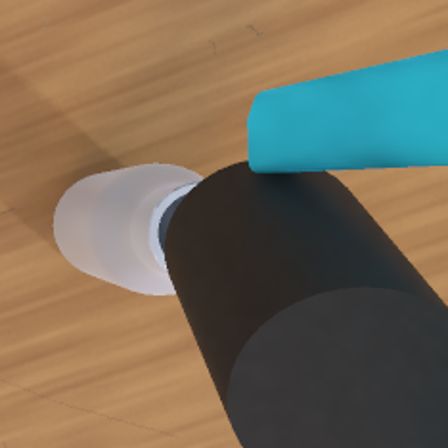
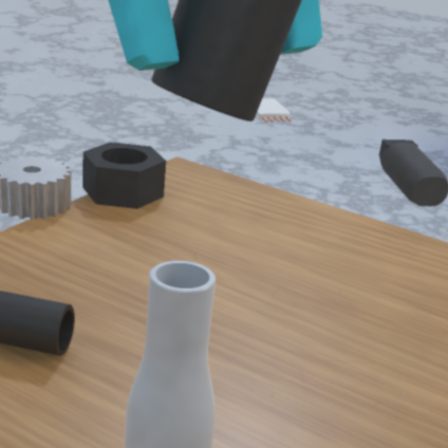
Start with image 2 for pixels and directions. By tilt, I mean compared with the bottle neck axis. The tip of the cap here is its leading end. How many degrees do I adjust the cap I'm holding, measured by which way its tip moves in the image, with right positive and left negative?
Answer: 16.1°

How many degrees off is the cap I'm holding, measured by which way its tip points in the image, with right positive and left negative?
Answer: -16.1°

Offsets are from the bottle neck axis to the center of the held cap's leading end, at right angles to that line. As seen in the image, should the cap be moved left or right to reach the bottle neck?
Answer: Left

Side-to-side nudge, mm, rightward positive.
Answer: -0.7 mm

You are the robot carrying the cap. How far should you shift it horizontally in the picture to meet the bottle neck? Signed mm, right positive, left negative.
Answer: -0.7 mm

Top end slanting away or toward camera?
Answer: away

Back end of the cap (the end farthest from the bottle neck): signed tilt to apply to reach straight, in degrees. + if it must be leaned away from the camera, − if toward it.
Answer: -12.0°

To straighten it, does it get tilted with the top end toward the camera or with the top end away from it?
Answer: Top toward
